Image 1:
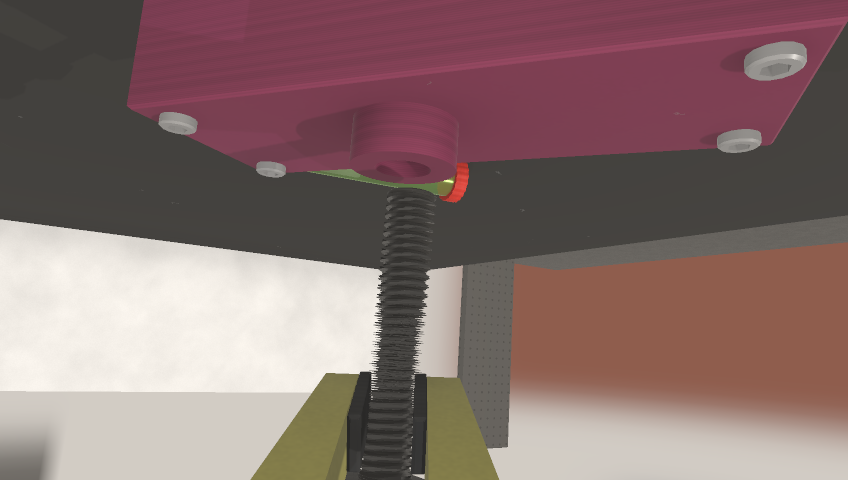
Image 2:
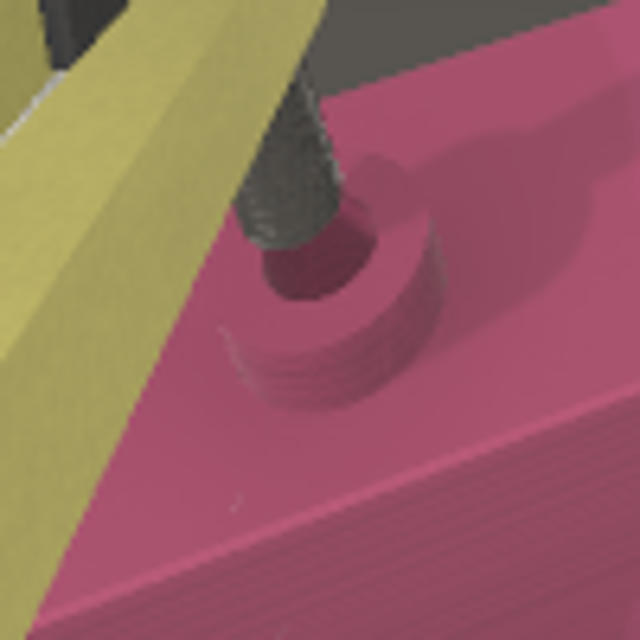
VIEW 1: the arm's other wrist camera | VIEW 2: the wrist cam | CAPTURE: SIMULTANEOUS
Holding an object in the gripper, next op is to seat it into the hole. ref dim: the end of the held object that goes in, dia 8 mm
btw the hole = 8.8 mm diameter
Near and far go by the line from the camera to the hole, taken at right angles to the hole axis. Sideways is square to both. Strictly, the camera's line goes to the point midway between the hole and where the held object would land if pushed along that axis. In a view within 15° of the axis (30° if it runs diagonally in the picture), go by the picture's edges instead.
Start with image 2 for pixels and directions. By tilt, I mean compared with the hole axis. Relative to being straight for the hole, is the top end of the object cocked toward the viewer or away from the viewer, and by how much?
Toward the viewer, 2°

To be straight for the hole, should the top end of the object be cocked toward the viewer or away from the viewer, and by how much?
Away from the viewer, 2°

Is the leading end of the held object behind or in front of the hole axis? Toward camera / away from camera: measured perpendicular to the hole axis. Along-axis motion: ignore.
behind

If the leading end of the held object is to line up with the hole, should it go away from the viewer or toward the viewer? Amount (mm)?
toward, 2 mm

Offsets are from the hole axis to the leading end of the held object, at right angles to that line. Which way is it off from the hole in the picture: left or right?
Left

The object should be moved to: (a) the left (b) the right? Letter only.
b
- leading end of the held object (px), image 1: x=412, y=194
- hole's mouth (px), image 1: x=402, y=169
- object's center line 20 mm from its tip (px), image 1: x=399, y=323
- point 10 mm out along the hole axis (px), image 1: x=398, y=232
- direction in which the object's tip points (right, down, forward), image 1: [0.09, -0.98, 0.20]
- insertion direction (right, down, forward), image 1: [0.06, -0.98, 0.17]
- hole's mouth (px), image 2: x=319, y=246
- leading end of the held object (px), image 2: x=292, y=204
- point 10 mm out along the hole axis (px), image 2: x=290, y=162
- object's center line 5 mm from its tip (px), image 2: x=278, y=164
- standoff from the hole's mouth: 4 mm
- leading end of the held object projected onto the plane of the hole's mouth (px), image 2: x=302, y=234
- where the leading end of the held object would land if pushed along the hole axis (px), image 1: x=413, y=171
